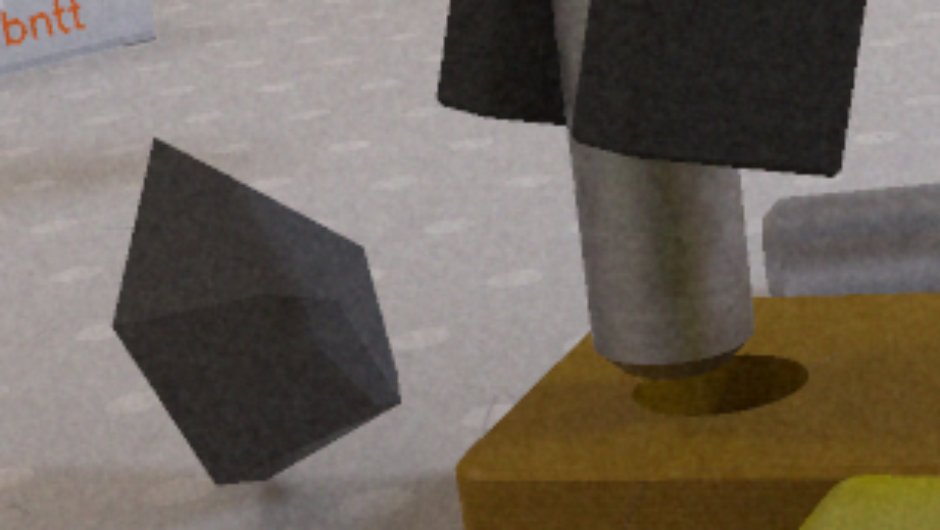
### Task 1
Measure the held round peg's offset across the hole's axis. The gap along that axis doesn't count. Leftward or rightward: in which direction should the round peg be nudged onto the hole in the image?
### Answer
Rightward

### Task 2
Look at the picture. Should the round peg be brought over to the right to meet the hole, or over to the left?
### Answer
right

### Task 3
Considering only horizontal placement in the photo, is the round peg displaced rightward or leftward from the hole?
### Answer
It's displaced leftward.

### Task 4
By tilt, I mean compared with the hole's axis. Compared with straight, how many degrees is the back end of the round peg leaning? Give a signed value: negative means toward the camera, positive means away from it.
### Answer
-2.0°

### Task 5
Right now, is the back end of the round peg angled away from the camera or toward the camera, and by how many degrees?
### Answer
Toward the camera, 2.0 degrees

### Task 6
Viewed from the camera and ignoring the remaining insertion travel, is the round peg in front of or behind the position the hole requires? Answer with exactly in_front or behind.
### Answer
in_front
